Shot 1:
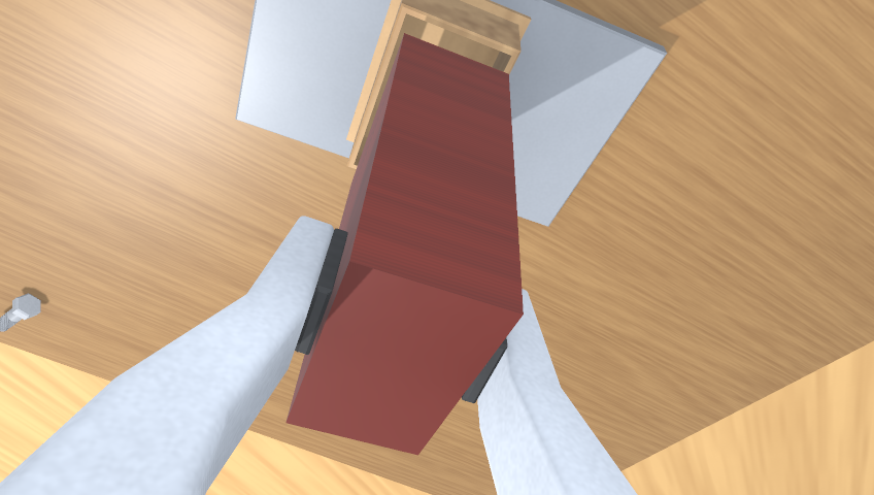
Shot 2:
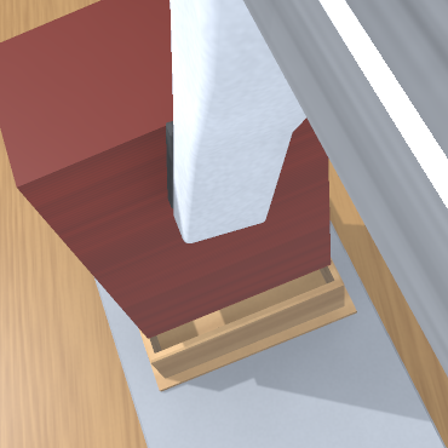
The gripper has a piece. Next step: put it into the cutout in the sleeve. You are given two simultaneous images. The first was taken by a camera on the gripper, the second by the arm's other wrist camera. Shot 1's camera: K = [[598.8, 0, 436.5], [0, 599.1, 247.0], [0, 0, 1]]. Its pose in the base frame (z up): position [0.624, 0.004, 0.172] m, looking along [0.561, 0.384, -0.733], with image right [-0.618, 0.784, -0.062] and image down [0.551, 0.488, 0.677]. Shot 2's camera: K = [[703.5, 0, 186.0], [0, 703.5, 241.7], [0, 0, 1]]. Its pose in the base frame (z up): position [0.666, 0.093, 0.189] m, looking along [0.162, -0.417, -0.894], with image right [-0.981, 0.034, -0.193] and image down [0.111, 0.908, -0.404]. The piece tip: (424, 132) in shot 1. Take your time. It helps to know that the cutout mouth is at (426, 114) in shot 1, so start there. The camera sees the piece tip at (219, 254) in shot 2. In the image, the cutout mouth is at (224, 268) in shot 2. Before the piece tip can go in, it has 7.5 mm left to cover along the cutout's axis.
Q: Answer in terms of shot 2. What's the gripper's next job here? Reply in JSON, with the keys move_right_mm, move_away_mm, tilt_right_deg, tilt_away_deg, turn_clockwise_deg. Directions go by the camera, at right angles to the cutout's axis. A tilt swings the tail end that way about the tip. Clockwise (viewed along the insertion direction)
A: {"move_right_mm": -0.1, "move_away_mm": 0.0, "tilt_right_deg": 0, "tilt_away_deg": 0, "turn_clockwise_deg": 0}
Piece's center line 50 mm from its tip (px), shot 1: (398, 314)
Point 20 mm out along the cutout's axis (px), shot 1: (418, 167)
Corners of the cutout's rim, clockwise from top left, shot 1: (406, 13), (511, 55), (442, 194), (353, 164)
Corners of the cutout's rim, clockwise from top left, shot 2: (122, 257), (289, 189), (334, 280), (154, 353)
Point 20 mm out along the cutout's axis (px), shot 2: (208, 227)
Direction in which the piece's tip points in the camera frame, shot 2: [0.19, 0.40, 0.90]
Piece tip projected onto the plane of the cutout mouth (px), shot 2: (224, 268)
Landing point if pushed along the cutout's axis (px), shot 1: (426, 113)
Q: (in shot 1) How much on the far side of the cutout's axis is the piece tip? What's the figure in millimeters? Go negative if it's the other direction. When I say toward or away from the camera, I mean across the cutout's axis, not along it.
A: -0.1
